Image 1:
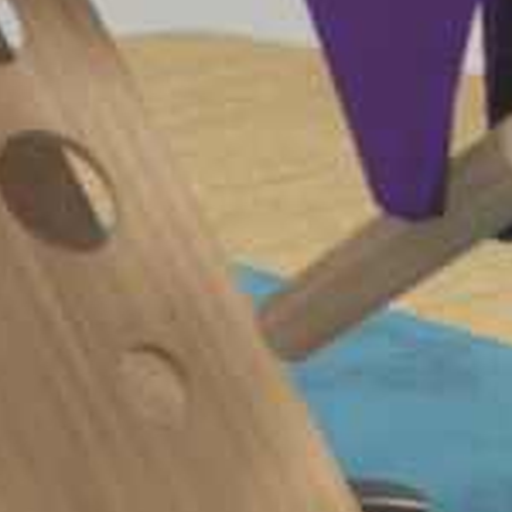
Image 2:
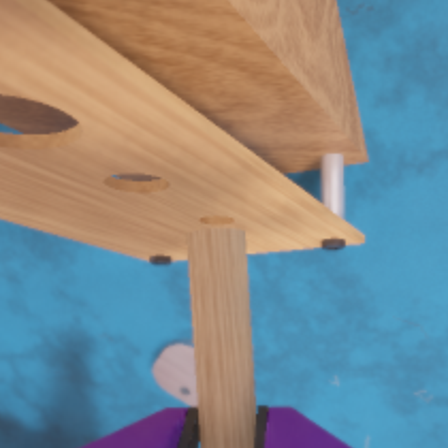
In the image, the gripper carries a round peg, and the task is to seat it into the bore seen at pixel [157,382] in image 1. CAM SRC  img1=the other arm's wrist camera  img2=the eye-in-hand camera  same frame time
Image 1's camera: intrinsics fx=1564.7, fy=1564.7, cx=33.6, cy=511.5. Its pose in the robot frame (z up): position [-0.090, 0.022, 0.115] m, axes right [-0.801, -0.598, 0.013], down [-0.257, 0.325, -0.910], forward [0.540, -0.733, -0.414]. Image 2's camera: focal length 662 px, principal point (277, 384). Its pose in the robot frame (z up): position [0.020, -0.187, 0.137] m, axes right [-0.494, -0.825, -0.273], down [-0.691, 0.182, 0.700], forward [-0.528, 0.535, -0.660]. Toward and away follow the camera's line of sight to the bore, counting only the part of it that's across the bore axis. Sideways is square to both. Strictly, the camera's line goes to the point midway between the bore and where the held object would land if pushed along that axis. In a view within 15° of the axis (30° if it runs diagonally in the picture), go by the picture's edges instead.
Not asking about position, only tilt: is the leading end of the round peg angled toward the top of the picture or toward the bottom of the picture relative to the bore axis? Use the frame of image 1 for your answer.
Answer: Up

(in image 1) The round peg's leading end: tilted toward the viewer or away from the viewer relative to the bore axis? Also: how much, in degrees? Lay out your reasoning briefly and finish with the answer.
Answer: If it were straight, the round peg would be seen about 49° from end-on
It's seen about 50° from end-on
Its rear end leans 50 - 49 = 1° away from the viewer, so its leading end points toward the viewer
Answer: Toward, 1°

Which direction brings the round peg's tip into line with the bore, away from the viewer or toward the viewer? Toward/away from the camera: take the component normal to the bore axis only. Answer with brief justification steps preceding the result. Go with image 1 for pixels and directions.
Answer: Image 1: leading end at (285, 328), bore at (157, 382)
Image 2: leading end at (216, 233), bore at (136, 183)
Let g be the gap along the axis, d the offset away from image 1's camera, and s the offset downward in image 1
s ≈ 4.7 mm
In image 1 it looks 14.8 mm out along the axis: 0.69 g + 0.72 d - 0.01 s = 14.8
In image 2 it looks 6.5 mm out along the axis: 0.96 g - 0.22 d + 0.17 s = 6.5
Solving: g = 8.7 mm, d = 12.2 mm
Answer: Toward
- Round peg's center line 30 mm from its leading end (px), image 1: (478, 193)
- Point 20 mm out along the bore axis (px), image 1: (259, 293)
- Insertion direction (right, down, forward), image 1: [-0.46, 0.39, 0.79]
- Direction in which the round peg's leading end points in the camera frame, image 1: [-0.51, 0.35, 0.78]
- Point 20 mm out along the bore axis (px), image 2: (138, 315)
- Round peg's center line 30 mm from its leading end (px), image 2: (229, 438)
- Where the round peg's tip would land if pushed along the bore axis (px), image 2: (215, 173)
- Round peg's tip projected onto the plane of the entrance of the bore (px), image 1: (241, 364)
